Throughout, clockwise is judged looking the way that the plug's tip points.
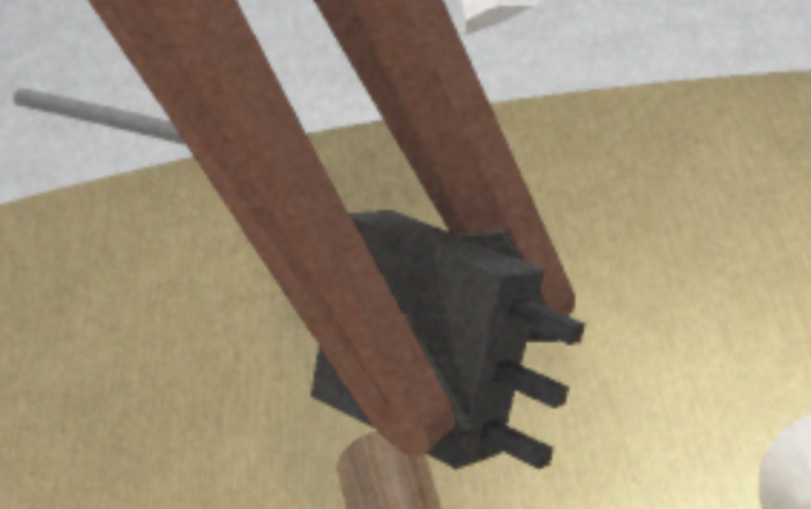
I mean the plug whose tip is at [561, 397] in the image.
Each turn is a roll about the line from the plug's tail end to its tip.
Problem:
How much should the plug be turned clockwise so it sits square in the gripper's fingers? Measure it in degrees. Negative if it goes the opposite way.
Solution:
+30
